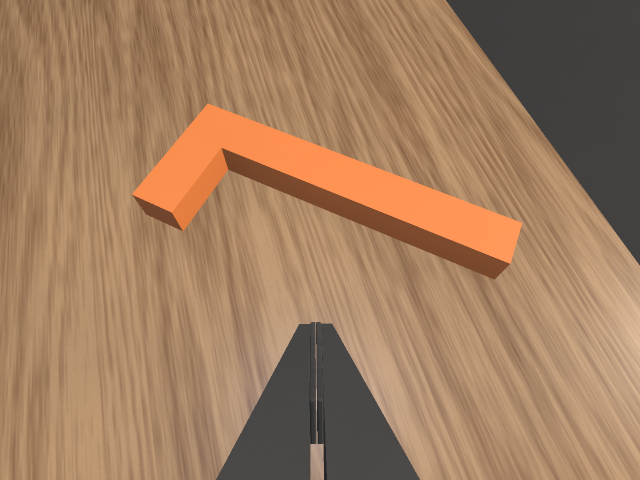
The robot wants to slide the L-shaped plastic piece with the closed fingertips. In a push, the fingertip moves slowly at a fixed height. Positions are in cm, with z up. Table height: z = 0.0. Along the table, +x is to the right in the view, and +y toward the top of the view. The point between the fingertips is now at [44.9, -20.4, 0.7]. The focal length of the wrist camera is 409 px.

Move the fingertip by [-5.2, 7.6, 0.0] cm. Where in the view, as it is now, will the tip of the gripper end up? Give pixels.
[183, 146]

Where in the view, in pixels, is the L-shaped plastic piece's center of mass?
[310, 184]

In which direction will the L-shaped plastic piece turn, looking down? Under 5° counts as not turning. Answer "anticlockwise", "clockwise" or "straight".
clockwise

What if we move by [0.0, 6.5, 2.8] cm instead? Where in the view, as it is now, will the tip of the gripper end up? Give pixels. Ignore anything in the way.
[316, 114]
